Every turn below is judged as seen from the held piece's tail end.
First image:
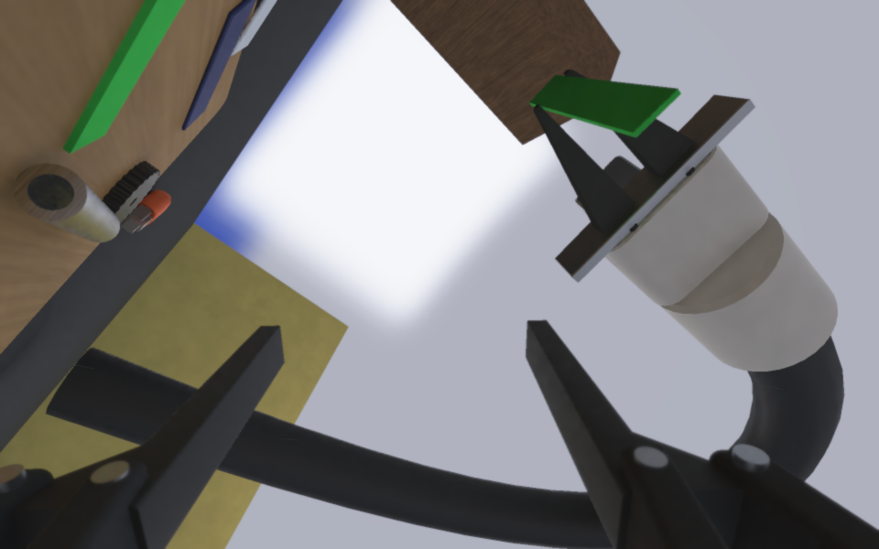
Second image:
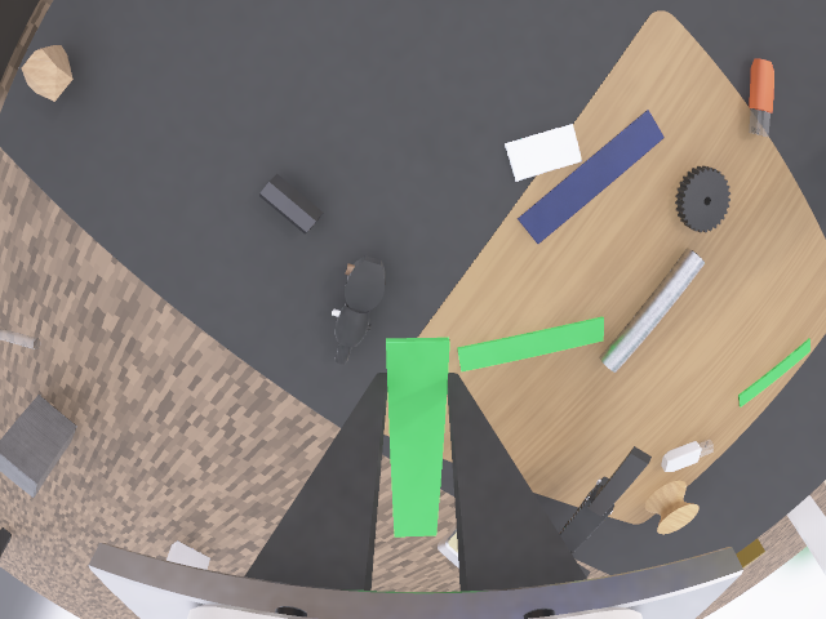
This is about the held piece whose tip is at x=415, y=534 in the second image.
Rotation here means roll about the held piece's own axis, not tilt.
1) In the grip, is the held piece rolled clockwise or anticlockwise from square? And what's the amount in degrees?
Anticlockwise, 3°
